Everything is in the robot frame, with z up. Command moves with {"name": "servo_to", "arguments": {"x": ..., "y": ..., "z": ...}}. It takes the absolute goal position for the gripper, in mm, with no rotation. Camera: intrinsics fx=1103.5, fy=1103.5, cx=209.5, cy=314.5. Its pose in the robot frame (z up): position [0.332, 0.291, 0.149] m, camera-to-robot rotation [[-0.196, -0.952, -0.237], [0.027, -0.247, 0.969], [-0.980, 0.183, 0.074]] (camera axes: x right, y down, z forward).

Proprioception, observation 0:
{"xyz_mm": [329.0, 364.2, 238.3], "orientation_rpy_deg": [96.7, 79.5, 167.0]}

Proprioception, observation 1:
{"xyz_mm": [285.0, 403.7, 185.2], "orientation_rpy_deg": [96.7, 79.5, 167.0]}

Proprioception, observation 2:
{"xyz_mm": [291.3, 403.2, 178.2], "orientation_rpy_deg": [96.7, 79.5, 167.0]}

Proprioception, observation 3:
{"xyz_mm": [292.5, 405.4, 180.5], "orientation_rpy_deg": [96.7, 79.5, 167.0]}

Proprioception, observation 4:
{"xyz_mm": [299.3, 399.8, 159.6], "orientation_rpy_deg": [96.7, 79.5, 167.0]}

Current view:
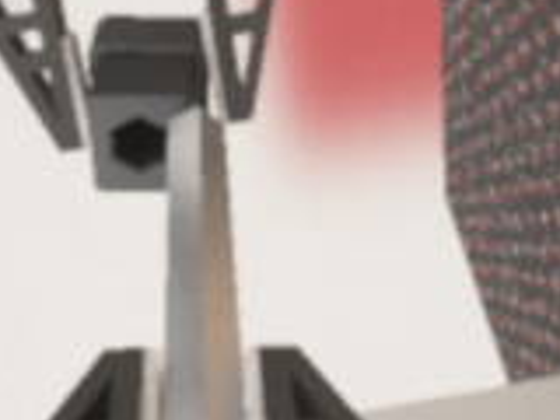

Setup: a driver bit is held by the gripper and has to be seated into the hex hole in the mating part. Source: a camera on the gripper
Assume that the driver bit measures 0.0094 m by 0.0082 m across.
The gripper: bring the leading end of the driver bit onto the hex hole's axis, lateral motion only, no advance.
{"name": "servo_to", "arguments": {"x": 297.5, "y": 401.9, "z": 168.9}}
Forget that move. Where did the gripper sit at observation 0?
[329.0, 364.2, 238.3]
